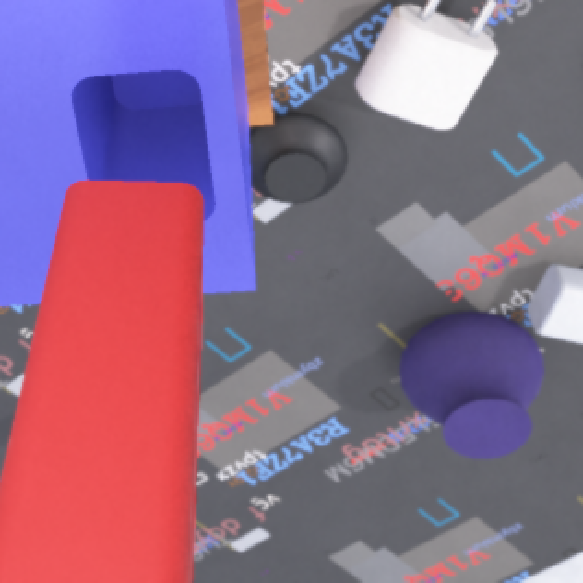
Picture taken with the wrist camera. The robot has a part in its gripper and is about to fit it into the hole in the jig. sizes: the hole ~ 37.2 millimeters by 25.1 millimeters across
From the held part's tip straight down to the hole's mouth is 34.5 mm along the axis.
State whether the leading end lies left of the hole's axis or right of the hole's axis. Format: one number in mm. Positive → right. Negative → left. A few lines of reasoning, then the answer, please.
Leading end at (136, 260), hole at (145, 152)
Gap along the axis ≈ 34.5 mm
Pushed straight in, it lands at (149, 140)
Its miss has a component of 2.8 px right
Scale that way ≈ 5.07 px/mm
Offset = 2.8 / 5.07 = 0.6 mm
So: 0.6
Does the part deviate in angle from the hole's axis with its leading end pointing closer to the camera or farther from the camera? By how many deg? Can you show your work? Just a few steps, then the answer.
If it were straight, the part would be seen about 42° from end-on
It's seen about 43° from end-on
Its rear end leans 43 - 42 = 1° farther from the camera, so its leading end points closer to the camera
So: 1° closer
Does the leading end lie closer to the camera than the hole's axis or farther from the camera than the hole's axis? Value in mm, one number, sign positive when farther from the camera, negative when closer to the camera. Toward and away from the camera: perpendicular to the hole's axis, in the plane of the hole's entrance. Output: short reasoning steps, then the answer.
Leading end at (136, 260), hole at (145, 152)
Gap along the axis ≈ 34.5 mm
Pushed straight in, it lands at (149, 140)
Its miss has a component of 13.4 px closer to the camera
Scale that way ≈ 4.15 px/mm
Offset = 13.4 / 4.15 = 3.2 mm
So: -3.2
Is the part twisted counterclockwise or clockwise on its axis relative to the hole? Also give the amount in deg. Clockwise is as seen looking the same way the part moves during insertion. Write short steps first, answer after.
Across its leading end, its midline runs from (74, 258) to (199, 262)
Matched to the hole, that would run from (75, 263) to (198, 256)
So it's rolled about 7° clockwise
So: 7° clockwise
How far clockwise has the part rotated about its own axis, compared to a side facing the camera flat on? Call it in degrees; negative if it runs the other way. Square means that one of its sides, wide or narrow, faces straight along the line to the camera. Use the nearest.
-7
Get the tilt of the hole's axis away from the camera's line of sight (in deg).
36
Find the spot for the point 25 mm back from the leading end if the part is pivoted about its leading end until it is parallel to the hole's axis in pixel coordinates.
(123, 378)
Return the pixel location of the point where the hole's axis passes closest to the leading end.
(131, 274)
